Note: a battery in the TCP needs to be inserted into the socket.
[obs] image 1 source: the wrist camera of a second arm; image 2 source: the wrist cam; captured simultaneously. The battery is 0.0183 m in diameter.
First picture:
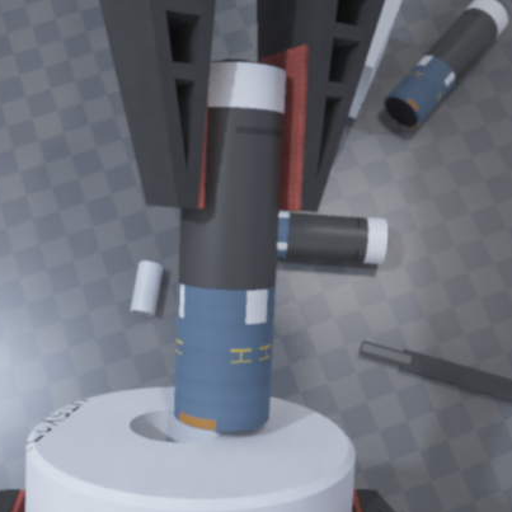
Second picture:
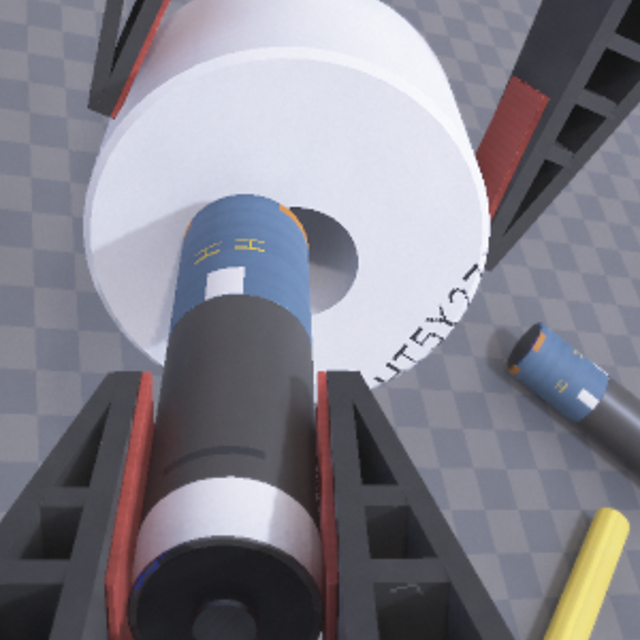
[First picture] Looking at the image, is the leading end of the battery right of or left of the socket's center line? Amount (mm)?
Right, 8.2 mm

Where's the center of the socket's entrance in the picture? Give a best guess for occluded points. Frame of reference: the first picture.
(178,425)

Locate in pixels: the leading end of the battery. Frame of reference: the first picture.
(221,416)

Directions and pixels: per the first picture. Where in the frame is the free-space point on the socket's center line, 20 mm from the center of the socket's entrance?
(181,322)

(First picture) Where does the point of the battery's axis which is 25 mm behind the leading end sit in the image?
(226,287)

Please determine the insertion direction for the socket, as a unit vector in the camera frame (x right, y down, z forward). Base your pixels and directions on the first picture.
[-0.04, 0.99, 0.10]

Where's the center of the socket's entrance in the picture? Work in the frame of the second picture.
(295,263)

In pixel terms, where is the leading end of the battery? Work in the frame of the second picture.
(245,248)

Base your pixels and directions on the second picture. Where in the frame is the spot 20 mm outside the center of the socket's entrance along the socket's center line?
(297,344)

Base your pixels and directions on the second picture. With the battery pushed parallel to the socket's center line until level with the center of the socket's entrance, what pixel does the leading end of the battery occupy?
(245,241)

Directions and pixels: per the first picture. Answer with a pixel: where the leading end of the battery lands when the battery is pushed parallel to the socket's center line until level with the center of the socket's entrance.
(221,426)

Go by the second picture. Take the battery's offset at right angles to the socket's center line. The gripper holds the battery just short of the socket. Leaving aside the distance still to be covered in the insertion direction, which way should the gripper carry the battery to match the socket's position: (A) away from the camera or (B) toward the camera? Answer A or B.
A

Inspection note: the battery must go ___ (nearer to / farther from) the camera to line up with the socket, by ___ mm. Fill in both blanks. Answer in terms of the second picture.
Farther from, 3.6 mm
